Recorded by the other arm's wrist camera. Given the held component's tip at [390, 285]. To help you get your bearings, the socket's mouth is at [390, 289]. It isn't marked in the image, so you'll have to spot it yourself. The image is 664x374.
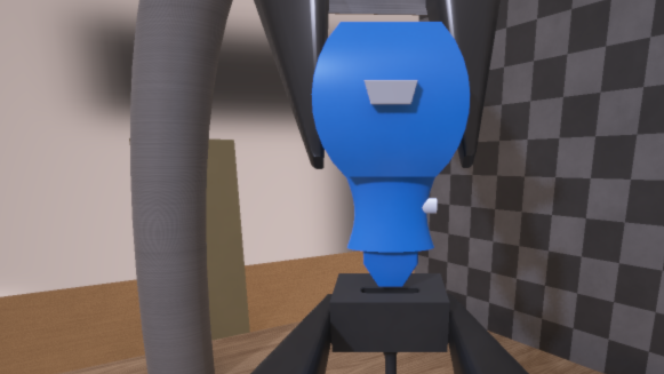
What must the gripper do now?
It's lined up and straight, so slide it straight in.
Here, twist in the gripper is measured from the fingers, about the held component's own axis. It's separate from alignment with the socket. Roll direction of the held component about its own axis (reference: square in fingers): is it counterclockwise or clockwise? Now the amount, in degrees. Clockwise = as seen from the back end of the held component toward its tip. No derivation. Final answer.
clockwise, 4 deg
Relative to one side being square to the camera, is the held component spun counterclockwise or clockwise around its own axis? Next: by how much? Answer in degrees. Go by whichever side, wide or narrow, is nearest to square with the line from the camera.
0 deg
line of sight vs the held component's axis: 69 deg
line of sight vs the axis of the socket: 69 deg
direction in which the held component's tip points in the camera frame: [0.00, 0.93, 0.36]
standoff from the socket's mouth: 1.5 mm
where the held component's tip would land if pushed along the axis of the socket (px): [390, 290]
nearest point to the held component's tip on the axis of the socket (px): [390, 285]
